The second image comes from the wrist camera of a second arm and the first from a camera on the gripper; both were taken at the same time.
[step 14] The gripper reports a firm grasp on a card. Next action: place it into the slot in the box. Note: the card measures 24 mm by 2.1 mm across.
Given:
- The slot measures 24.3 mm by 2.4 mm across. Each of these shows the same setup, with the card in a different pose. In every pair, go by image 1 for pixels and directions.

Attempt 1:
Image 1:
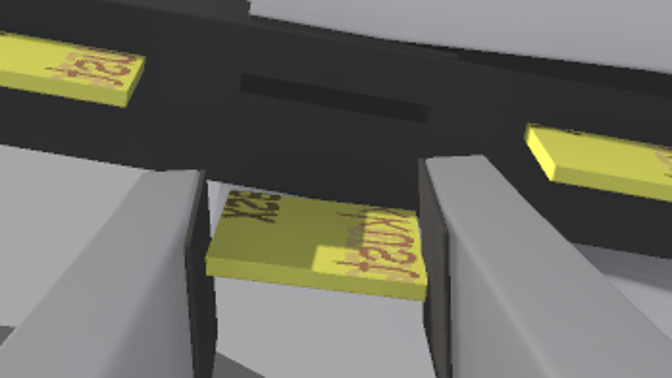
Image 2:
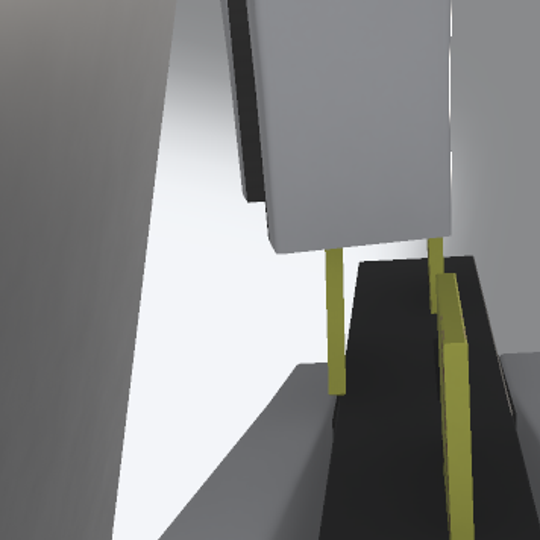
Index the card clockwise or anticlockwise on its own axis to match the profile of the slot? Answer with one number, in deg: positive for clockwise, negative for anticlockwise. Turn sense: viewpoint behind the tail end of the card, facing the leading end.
+4
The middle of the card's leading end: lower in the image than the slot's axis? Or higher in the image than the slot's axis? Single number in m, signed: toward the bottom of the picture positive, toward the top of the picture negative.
+0.014
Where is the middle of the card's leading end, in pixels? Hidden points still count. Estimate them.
(321, 207)
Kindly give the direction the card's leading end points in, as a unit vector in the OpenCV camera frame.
[0.07, -0.23, 0.97]
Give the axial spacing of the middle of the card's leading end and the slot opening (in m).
0.001

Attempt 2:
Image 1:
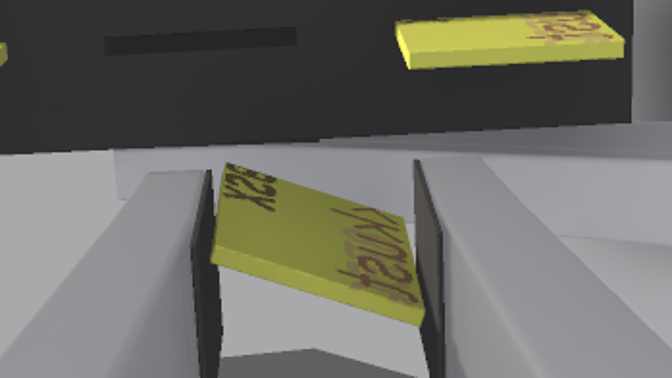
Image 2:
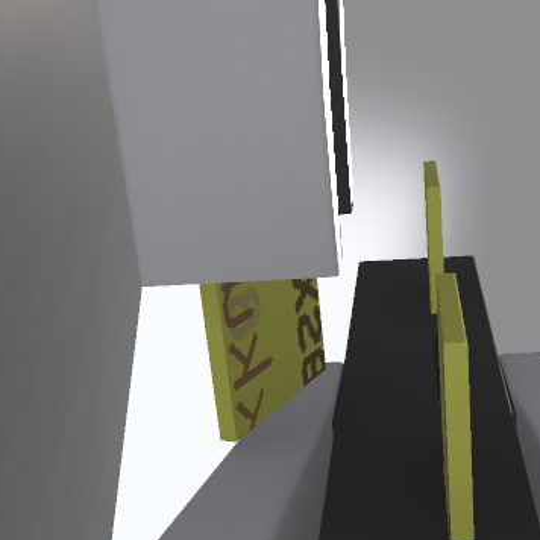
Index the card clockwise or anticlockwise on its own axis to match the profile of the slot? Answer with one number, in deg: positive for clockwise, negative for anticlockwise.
-21
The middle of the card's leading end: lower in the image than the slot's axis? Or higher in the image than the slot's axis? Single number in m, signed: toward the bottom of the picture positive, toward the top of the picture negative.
+0.020
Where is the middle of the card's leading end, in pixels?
(312, 196)
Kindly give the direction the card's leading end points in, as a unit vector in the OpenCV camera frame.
[0.02, -0.30, 0.95]
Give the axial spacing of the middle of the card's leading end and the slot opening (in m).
0.001

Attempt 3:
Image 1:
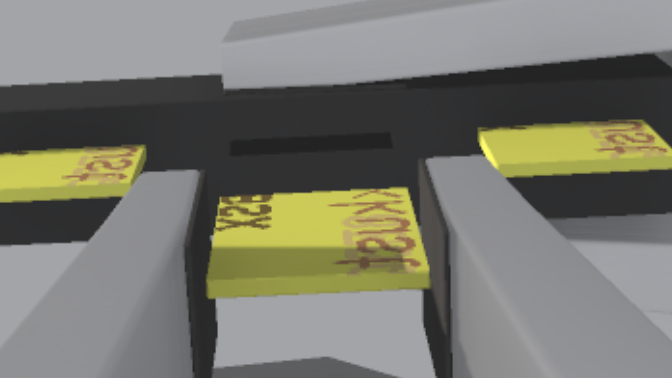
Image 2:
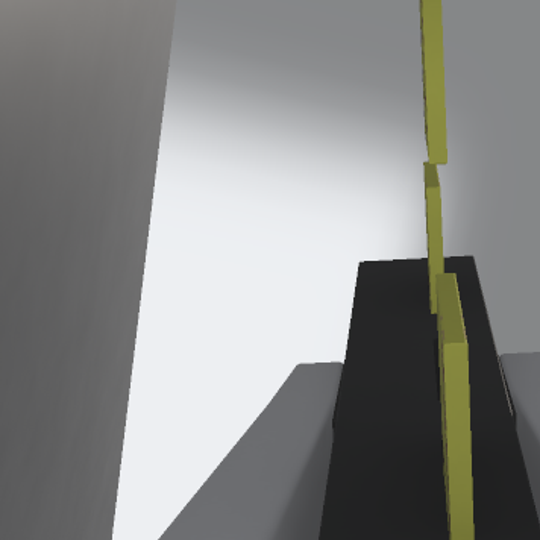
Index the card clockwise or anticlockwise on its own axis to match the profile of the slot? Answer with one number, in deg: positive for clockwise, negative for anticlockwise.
0
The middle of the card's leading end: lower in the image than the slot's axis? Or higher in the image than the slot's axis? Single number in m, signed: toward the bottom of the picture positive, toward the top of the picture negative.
0.000
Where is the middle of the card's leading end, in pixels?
(313, 199)
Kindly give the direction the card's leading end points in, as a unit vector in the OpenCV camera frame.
[0.03, -0.29, 0.96]
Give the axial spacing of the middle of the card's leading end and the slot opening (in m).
0.029

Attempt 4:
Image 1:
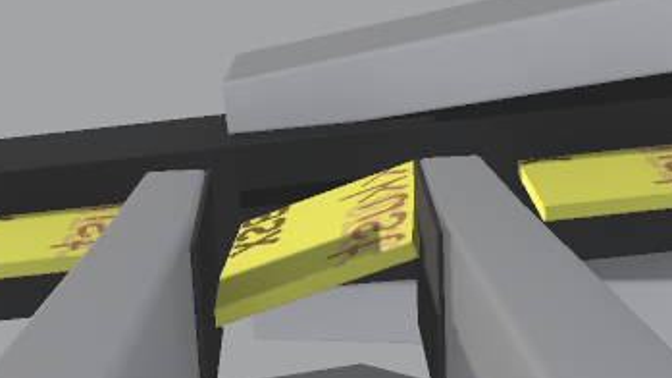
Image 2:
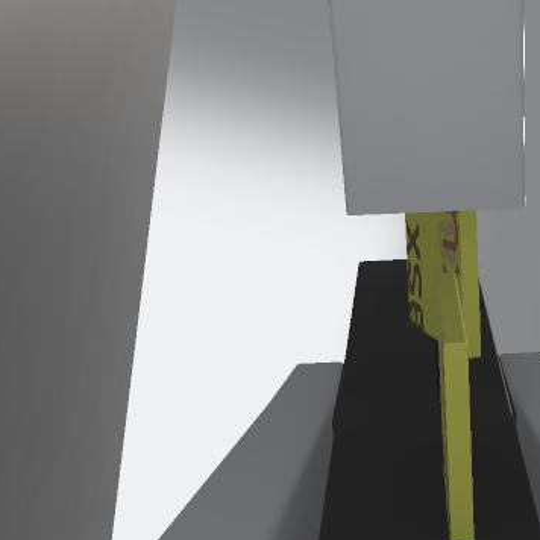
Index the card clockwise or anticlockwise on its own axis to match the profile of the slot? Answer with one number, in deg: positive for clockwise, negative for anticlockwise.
+16
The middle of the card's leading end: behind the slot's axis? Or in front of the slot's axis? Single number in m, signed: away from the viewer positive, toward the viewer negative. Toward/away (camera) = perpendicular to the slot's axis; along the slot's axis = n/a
0.000
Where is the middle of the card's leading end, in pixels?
(331, 198)
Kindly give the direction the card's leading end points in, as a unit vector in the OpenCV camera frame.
[0.12, -0.29, 0.95]
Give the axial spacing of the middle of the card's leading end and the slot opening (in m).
0.004

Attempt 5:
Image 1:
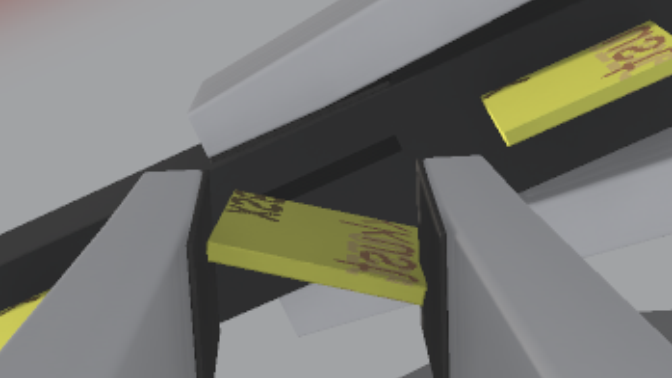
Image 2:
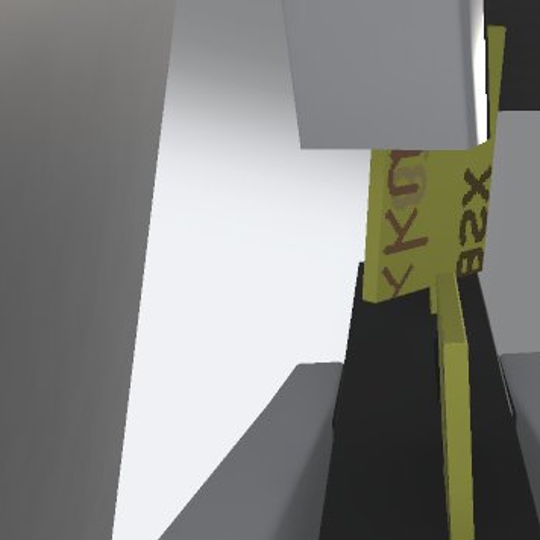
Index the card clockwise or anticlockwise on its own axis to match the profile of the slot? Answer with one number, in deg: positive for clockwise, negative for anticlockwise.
-36
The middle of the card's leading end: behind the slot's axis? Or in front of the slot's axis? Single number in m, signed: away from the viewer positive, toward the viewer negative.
+0.002
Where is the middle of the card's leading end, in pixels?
(324, 216)
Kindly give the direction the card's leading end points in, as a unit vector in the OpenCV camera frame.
[0.08, -0.18, 0.98]
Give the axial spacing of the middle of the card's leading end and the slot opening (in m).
0.011
